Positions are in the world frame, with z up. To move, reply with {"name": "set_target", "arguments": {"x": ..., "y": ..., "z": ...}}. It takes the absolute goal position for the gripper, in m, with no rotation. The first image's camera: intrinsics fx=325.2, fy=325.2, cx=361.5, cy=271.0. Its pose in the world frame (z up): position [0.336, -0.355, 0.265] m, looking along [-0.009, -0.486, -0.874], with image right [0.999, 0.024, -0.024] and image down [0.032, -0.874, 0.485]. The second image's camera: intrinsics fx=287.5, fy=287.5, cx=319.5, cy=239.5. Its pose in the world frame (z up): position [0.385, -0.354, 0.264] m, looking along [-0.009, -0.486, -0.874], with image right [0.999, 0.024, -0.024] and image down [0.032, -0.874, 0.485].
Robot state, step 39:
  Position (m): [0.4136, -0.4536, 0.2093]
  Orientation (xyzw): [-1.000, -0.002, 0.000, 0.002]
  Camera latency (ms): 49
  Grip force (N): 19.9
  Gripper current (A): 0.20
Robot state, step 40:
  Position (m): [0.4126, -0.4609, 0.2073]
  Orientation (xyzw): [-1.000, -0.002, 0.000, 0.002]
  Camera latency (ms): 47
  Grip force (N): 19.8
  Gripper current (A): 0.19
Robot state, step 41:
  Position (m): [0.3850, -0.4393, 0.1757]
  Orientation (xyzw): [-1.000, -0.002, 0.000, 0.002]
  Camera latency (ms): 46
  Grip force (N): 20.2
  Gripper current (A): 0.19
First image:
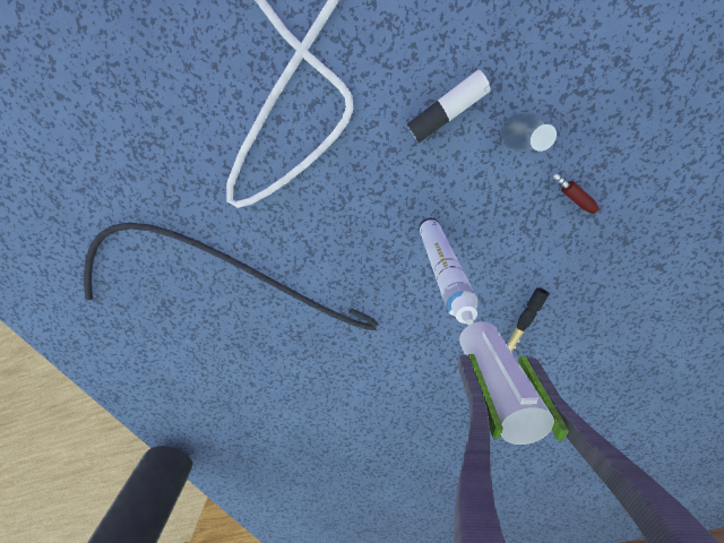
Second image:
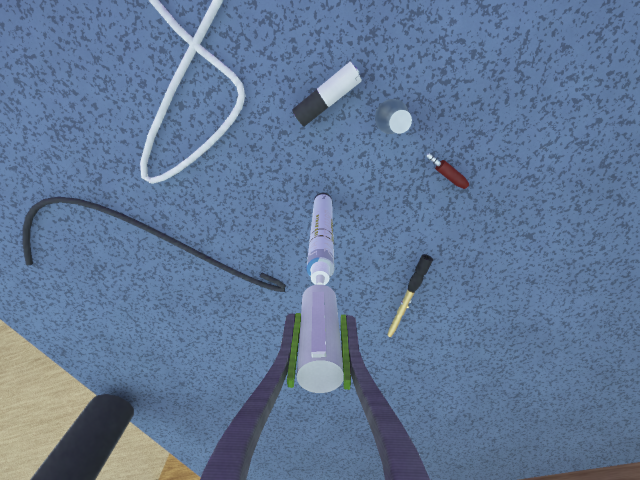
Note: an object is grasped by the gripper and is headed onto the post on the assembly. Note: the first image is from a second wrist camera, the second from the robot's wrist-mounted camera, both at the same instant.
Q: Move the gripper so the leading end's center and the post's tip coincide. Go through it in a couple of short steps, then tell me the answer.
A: Now at [0.3850, -0.4393, 0.1757]
Move by [0.0000, -0.0019, -0.0124]
x: 0.3850 + 0.0000 = 0.3850
y: -0.4393 - 0.0019 = -0.4412
z: 0.1757 - 0.0124 = 0.1633
So: {"name": "set_target", "arguments": {"x": 0.3850, "y": -0.4412, "z": 0.1633}}
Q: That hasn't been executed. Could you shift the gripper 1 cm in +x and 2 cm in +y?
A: {"name": "set_target", "arguments": {"x": 0.3950, "y": -0.4193, "z": 0.1757}}
